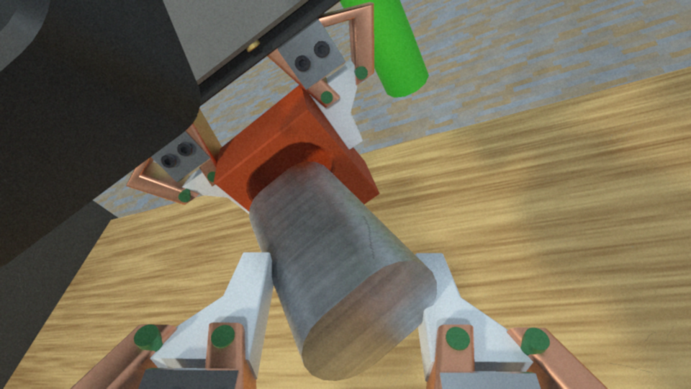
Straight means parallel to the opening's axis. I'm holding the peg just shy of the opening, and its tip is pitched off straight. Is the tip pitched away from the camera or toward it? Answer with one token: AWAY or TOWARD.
AWAY

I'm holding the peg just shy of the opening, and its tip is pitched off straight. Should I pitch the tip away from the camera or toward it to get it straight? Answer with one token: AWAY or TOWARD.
TOWARD

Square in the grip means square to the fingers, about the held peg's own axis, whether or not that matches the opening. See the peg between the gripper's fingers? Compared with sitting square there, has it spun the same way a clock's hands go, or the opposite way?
It has spun the opposite way to a clock's hands, by 33°.

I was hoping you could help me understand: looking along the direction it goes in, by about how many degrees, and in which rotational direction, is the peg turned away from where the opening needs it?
5° clockwise

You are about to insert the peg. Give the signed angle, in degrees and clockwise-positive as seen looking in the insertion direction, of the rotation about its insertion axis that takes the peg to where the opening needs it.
-5°

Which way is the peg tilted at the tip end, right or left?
Left

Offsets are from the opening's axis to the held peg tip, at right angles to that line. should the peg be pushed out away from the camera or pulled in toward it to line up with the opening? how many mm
pushed out away from the camera, 0.6 mm
